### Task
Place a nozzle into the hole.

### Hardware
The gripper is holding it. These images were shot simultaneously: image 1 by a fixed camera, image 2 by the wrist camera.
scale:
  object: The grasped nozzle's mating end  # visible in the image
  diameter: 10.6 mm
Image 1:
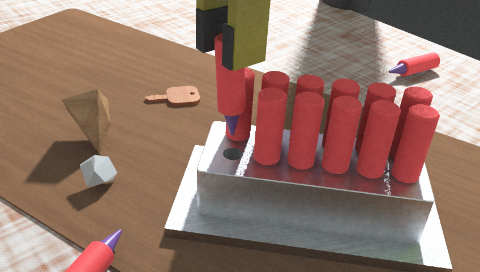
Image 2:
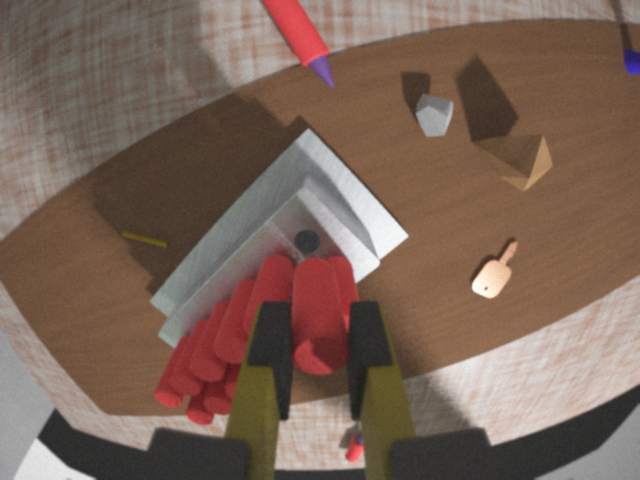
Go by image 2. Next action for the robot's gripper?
Tilt the nozzle's back end 3° left and 2° away from the camera, pivoting on its tip. Move the nozzle 2.9 mm left and 0.9 mm towards the camera. Then slide it straight in.
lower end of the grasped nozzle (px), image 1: [232, 134]
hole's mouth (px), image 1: [232, 153]
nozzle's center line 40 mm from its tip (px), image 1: [230, 72]
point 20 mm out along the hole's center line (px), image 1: [234, 125]
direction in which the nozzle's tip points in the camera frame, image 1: [0.02, 0.83, 0.56]
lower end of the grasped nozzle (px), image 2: [312, 256]
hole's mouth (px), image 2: [307, 241]
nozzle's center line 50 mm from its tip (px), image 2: [319, 332]
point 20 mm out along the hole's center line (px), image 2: [305, 263]
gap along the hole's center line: 12.1 mm
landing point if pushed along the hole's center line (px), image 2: [313, 243]
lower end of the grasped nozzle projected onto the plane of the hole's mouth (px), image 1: [231, 150]
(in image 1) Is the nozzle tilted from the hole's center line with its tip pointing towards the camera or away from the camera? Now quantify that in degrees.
towards, 1°
